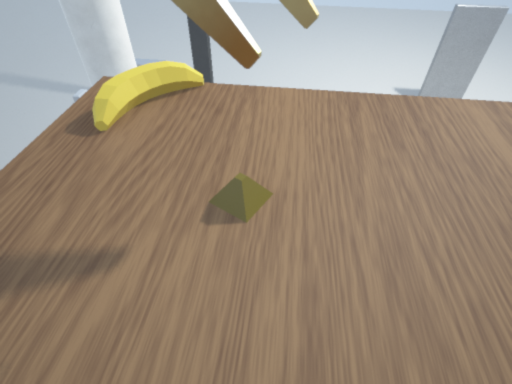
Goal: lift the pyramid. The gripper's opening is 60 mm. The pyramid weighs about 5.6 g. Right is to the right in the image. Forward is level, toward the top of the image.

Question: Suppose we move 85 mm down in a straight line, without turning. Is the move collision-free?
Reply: No.
